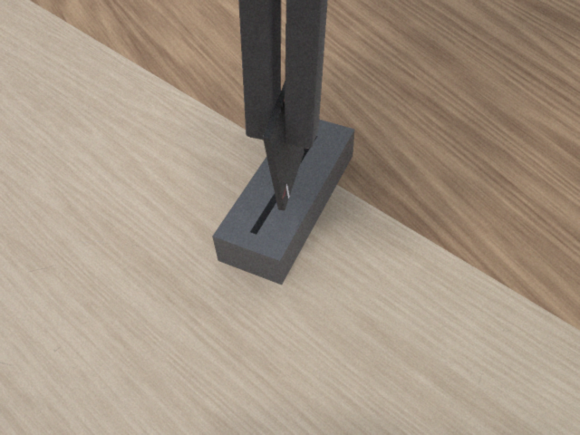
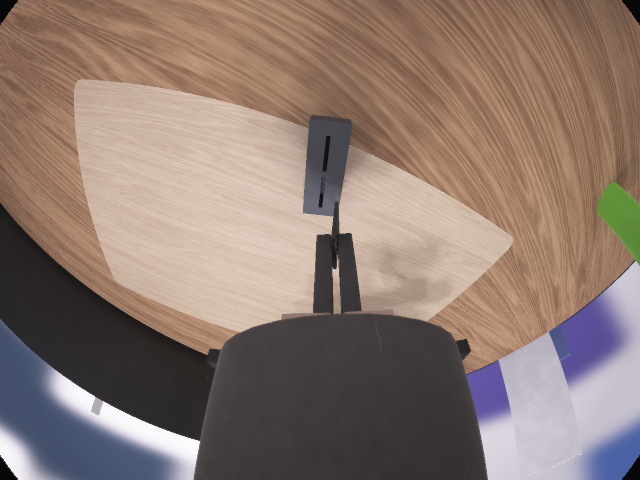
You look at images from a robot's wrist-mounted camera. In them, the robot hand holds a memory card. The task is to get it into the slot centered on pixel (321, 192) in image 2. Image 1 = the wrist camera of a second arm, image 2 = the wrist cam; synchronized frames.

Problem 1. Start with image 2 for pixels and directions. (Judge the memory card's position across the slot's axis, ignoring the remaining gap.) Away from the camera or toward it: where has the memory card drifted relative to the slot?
Away from it
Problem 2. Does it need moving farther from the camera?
No.
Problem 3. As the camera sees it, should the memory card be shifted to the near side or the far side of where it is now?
the near side
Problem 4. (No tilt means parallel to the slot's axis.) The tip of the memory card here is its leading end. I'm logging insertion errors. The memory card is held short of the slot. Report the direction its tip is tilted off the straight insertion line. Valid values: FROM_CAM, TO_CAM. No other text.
TO_CAM
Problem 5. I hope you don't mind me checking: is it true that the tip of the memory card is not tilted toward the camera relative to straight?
No
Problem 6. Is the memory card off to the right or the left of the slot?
It's off to the right.
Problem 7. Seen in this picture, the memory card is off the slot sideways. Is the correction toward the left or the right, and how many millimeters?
Toward the left, 10.9 mm
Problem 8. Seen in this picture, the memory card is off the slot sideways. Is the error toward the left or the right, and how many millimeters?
Toward the right, 10.9 mm
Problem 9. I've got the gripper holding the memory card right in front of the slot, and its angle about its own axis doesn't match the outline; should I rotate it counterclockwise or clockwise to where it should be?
Rotate it 9.7° clockwise.
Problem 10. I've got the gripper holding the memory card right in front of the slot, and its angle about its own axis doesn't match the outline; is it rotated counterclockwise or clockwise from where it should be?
It's rotated 9.7° counterclockwise from where it should be.
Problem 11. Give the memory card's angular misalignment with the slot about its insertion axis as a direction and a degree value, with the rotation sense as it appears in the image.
anticlockwise 9.7 deg
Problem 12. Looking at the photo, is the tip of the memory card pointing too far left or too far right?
It's pointing too far right.
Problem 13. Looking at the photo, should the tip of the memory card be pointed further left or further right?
It should be pointed further left.
